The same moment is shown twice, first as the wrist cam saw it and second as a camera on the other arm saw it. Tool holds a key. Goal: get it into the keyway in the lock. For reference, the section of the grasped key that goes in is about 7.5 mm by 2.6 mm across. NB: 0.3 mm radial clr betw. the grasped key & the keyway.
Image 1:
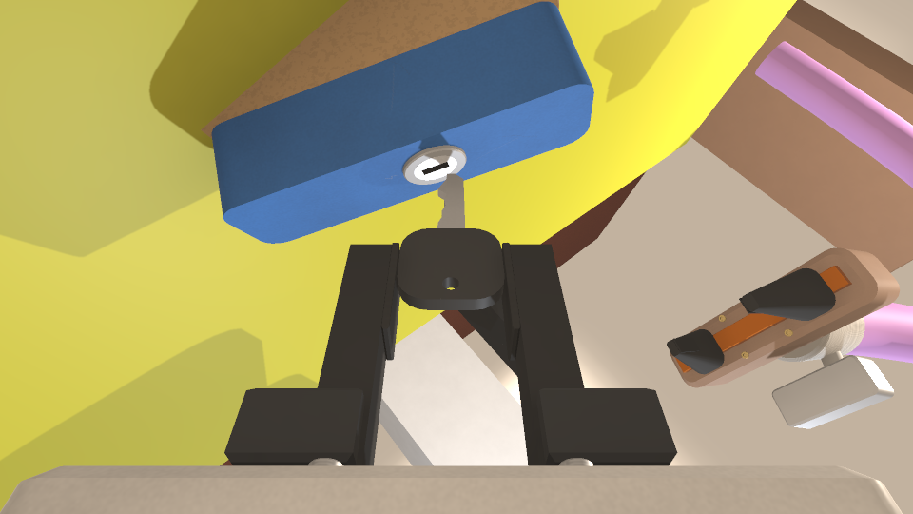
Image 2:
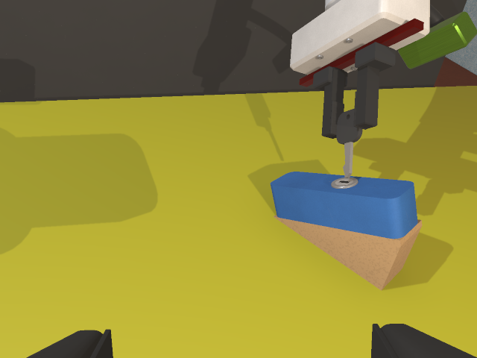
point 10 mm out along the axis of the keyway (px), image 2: (342, 169)
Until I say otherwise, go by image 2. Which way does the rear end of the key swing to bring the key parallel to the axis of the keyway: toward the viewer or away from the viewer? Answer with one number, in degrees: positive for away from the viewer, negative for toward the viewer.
-30.7
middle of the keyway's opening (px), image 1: (435, 168)
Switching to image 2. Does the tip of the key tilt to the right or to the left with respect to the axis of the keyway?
left
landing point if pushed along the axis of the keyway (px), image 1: (447, 165)
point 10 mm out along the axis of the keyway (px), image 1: (444, 197)
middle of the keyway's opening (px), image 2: (344, 181)
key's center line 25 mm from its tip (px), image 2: (348, 145)
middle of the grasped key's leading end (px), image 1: (450, 177)
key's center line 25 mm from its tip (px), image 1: (450, 229)
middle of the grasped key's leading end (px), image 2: (346, 177)
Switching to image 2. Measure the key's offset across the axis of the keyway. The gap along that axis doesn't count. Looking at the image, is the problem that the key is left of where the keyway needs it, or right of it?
It's right of it.
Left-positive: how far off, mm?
-2 mm
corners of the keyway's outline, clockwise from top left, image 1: (421, 170), (447, 161), (449, 166), (424, 175)
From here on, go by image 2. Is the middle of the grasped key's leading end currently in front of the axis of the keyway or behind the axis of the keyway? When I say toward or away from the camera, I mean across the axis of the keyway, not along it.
in front
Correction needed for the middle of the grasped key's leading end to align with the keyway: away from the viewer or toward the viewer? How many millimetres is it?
away, 3 mm
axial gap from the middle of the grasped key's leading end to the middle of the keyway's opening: 4 mm
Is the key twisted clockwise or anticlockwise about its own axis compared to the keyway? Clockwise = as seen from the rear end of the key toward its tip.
clockwise
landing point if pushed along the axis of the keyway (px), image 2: (347, 182)
